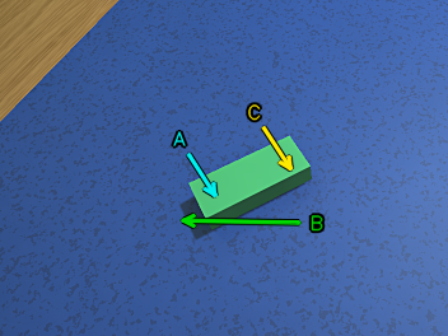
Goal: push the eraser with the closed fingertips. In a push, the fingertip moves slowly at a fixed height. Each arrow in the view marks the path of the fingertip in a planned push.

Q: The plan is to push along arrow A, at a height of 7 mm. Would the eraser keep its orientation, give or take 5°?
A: No.
